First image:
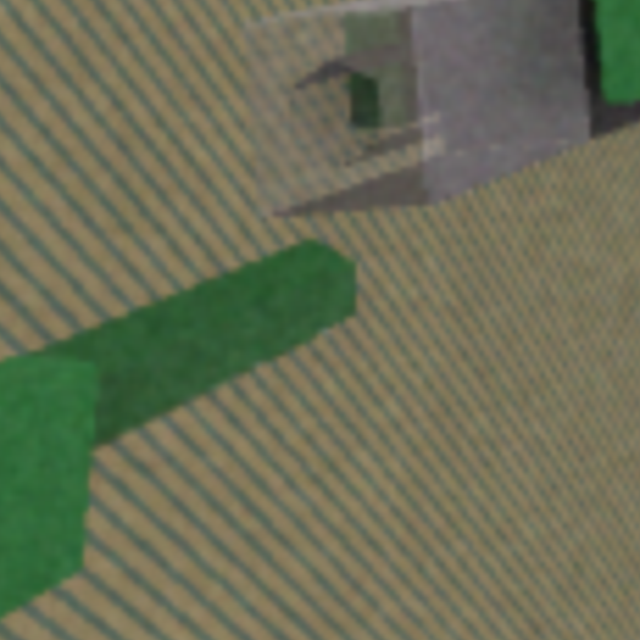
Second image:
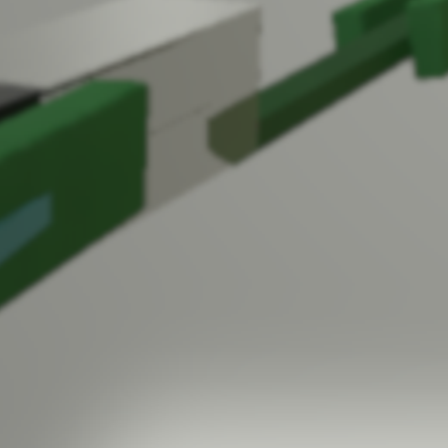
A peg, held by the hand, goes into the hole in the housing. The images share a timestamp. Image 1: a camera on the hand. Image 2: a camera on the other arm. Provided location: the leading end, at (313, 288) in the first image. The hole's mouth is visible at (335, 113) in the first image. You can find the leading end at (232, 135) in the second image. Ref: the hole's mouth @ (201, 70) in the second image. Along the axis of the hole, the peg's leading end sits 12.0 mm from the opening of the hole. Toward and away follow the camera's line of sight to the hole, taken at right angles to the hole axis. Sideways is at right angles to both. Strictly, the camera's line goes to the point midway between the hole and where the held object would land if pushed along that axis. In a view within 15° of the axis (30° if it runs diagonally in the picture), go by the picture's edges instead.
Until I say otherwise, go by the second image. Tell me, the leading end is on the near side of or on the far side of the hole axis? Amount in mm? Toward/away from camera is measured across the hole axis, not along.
11.4 mm to the far side

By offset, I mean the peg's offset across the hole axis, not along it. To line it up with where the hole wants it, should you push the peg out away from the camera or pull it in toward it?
Pull in

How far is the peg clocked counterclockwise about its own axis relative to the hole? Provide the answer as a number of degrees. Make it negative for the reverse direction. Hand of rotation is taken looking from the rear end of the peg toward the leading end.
-4

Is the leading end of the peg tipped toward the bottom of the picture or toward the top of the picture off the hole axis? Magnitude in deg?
1 deg down

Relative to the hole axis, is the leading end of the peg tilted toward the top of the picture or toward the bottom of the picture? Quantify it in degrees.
1 deg down

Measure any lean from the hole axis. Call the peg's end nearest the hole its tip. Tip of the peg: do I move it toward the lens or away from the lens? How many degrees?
Away from the lens, 2°

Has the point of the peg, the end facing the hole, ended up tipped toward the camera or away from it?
Toward the camera
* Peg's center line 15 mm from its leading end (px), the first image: (198, 340)
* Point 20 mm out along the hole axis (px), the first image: (184, 156)
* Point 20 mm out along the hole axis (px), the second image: (302, 26)
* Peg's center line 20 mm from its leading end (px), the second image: (318, 86)
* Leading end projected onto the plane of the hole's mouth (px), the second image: (166, 171)
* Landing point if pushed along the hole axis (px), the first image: (393, 252)

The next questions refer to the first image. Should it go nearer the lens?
No

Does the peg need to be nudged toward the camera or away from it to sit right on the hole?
Away from it
